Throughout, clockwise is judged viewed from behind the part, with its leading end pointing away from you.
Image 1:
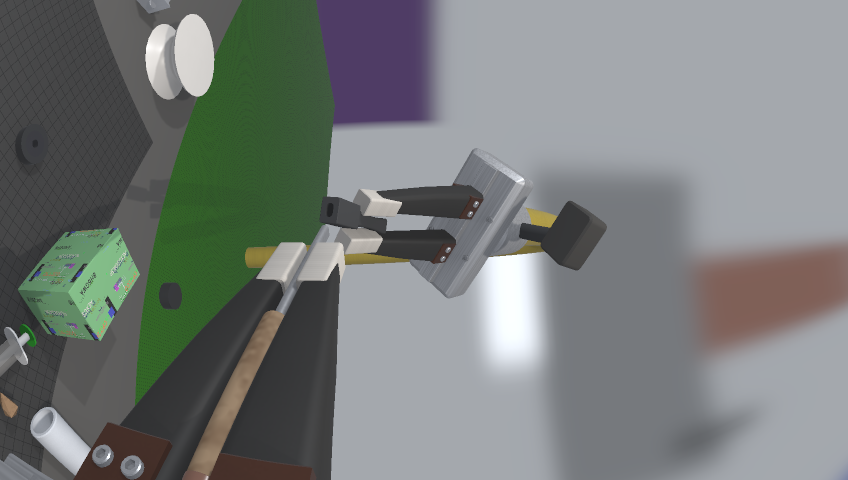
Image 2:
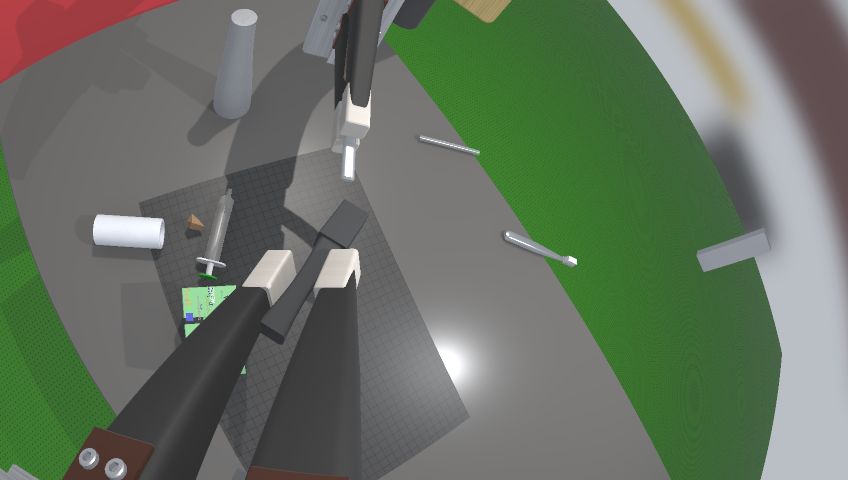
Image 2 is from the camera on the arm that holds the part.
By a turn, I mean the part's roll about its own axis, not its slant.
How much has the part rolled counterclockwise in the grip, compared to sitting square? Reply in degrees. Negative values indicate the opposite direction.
-29
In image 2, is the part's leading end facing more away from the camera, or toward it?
away
